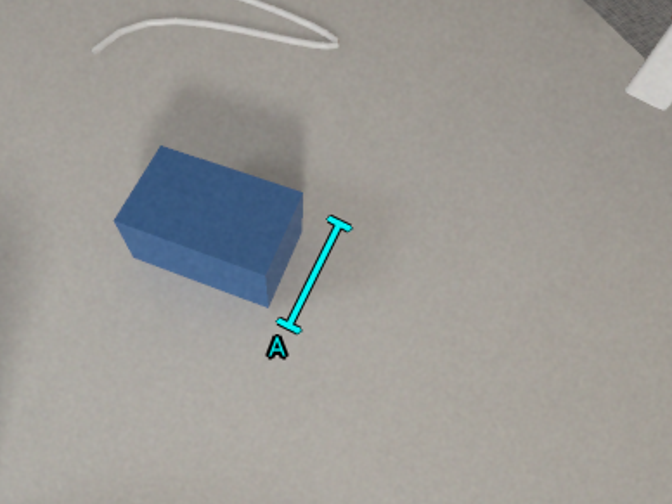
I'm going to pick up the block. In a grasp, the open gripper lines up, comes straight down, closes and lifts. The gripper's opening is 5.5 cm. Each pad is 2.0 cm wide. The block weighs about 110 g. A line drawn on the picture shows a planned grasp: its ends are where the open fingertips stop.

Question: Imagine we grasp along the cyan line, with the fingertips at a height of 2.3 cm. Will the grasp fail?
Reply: Yes
